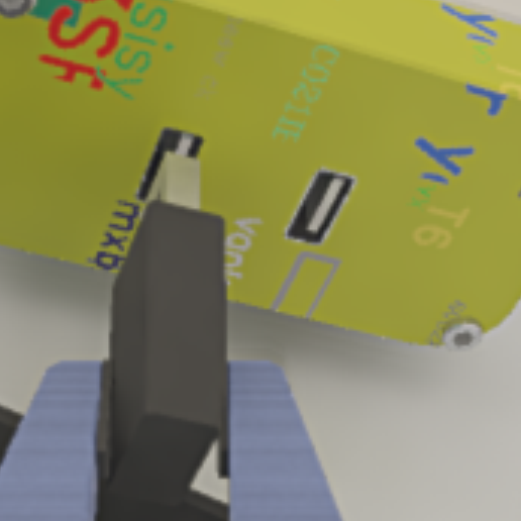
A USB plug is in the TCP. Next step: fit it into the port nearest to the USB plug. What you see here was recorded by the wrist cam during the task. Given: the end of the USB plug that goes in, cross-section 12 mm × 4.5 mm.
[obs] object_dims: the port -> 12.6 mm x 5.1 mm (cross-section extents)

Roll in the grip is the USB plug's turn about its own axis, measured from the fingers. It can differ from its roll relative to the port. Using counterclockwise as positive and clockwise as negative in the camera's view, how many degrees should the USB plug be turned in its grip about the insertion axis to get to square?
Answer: +19°
